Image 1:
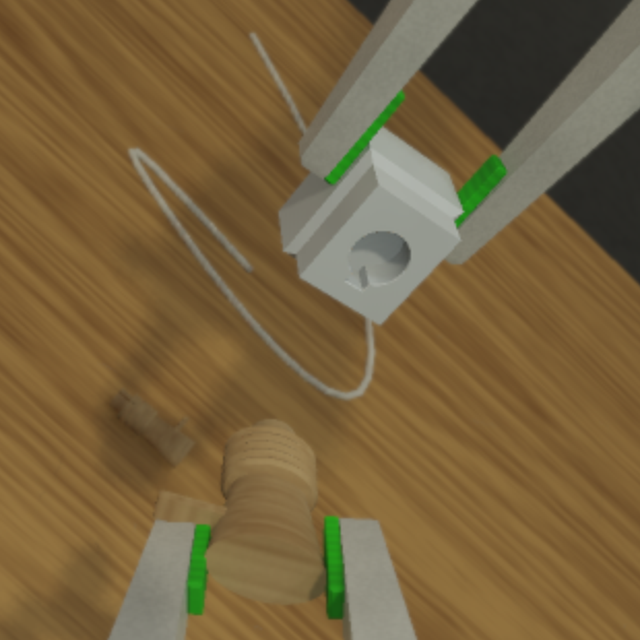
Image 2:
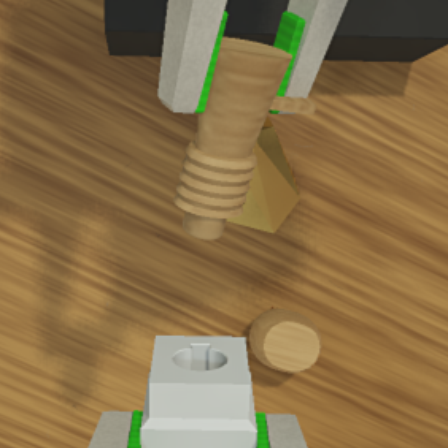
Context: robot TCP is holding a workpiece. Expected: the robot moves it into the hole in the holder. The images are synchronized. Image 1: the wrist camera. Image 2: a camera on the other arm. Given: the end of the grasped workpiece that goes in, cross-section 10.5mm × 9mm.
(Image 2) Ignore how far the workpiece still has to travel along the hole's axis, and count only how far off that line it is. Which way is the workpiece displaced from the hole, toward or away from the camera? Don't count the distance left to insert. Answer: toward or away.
away
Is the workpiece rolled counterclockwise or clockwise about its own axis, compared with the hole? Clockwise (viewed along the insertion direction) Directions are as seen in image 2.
counterclockwise
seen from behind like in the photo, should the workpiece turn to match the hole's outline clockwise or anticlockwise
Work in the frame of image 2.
clockwise
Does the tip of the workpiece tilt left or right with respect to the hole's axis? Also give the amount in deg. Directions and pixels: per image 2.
left, 12.4°
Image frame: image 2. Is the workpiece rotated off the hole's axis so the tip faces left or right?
left
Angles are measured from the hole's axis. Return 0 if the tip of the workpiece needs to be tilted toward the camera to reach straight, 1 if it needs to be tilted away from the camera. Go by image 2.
0
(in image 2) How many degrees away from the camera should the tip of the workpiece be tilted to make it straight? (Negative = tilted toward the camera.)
-10.4°
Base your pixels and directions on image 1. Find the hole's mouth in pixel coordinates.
[379, 258]
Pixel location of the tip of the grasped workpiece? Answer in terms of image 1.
[270, 441]
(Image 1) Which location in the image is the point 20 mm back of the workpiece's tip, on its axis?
[268, 499]
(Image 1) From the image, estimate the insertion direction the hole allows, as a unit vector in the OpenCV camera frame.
[-0.06, -0.67, 0.74]
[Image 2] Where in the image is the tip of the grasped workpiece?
[202, 230]
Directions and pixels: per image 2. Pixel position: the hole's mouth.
[200, 358]
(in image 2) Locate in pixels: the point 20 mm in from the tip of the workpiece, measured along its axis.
[224, 144]
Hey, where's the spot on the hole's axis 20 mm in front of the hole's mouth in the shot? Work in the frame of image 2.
[201, 258]
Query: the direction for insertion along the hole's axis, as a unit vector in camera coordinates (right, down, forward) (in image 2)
[-0.02, 0.91, 0.42]
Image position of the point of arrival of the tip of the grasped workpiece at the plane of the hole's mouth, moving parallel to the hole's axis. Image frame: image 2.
[200, 297]
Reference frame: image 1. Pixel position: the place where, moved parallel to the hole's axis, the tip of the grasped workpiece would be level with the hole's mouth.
[265, 383]
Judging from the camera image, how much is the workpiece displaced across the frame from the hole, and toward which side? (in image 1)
23.0 mm toward the left
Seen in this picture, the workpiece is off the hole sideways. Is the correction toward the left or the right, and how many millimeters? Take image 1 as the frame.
Toward the right, 23.0 mm
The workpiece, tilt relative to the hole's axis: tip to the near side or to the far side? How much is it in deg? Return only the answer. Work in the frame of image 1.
far side, 16.1°
